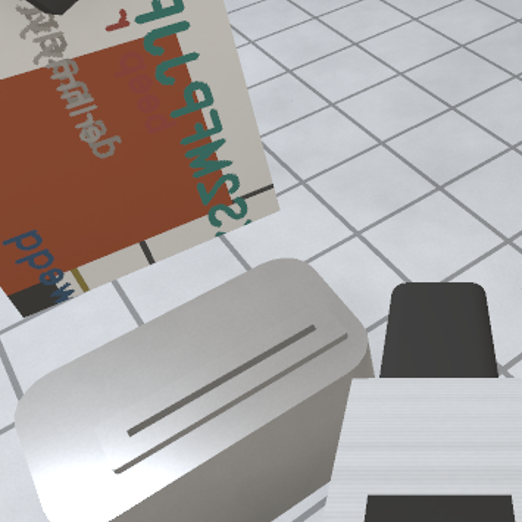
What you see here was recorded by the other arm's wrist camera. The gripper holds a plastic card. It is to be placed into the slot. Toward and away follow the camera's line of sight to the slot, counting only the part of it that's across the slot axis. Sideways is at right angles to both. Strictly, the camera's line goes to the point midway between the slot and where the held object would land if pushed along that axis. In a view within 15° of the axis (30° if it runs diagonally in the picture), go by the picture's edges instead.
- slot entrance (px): (227, 377)
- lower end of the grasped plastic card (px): (160, 260)
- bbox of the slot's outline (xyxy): [126, 324, 316, 437]
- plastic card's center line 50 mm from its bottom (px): (57, 41)
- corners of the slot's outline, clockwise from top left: (126, 430), (312, 324), (316, 329), (129, 437)
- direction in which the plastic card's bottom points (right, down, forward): [0.04, 0.71, 0.70]
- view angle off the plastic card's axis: 49°
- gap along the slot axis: 54.9 mm
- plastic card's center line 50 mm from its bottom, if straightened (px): (57, 41)
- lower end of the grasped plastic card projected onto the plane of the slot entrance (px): (227, 402)
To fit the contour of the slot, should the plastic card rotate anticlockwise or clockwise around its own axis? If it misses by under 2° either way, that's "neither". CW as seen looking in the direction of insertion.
anticlockwise
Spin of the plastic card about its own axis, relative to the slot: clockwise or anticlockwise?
clockwise
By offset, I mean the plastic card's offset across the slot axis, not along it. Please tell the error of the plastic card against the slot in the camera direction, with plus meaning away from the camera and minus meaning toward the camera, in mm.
-7.6 mm
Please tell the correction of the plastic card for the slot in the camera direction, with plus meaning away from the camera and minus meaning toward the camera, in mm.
+7.6 mm
